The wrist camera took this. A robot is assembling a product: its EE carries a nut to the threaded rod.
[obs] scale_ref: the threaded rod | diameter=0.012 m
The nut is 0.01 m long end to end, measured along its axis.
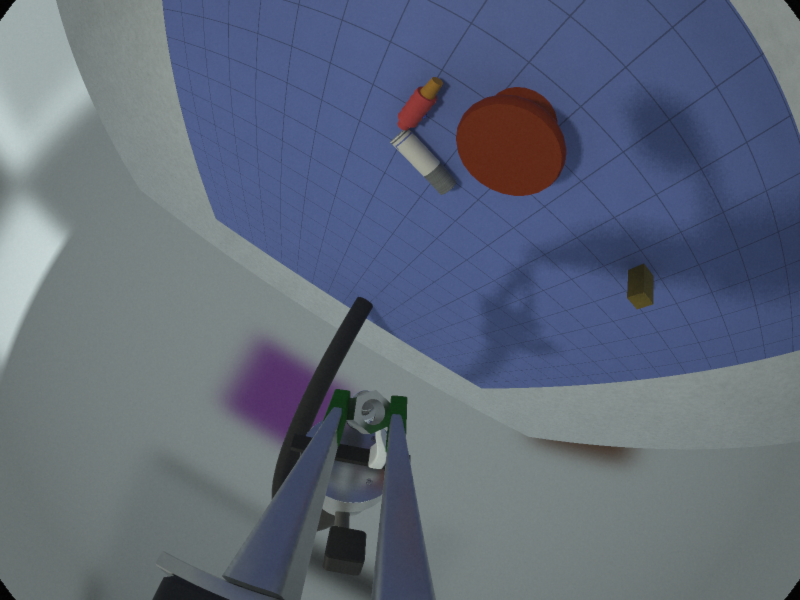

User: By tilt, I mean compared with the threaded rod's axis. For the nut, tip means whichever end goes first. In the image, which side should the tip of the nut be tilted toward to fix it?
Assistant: Right
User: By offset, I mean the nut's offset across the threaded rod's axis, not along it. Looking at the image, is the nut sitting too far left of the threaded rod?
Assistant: Yes
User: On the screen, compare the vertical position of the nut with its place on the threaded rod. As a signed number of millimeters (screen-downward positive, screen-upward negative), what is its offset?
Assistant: +7.9 mm
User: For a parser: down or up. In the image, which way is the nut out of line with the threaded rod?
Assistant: down
